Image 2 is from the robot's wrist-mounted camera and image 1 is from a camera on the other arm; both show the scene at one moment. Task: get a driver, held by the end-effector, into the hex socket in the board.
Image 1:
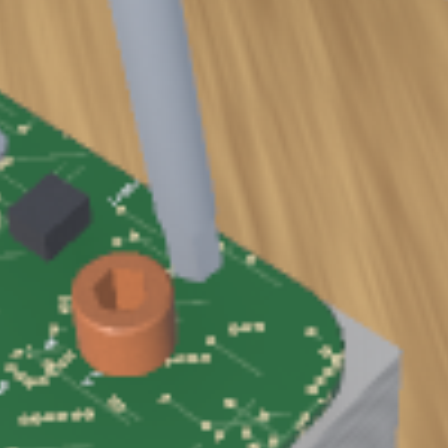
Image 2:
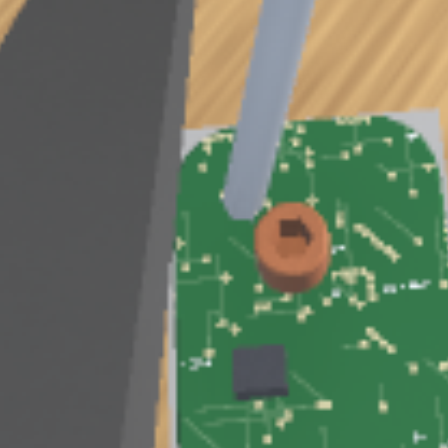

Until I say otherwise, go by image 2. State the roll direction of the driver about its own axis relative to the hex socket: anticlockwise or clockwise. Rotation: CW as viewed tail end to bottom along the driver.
Clockwise
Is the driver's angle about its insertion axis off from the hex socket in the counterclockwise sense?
No.
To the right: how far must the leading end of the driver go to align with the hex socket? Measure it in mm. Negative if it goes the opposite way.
+6.1
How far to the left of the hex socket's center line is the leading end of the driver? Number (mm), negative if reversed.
+6.1
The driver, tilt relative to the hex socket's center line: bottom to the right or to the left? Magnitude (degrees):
Left, 9 degrees
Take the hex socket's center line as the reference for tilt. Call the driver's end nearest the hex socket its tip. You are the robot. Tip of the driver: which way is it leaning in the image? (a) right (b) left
b
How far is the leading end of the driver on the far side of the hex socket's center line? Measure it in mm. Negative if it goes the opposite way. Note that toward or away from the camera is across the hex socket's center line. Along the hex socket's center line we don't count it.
+5.0
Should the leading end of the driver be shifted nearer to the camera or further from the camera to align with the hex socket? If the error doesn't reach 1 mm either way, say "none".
Nearer
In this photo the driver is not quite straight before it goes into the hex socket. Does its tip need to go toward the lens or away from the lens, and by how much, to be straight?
Away from the lens, 4°
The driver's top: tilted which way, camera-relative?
Away from the camera.
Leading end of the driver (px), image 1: (195, 259)
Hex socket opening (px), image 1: (121, 290)
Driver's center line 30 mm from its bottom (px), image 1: (164, 99)
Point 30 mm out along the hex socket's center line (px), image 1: (97, 90)
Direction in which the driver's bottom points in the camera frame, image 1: [0.08, 0.56, 0.82]
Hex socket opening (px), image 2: (291, 237)
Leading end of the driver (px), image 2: (242, 203)
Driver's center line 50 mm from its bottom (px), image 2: (286, 9)
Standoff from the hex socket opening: 2.4 mm
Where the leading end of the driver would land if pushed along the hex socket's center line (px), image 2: (243, 210)
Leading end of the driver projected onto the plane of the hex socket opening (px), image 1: (196, 273)
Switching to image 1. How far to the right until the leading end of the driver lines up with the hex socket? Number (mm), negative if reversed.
-7.8
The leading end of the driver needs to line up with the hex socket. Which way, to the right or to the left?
Left
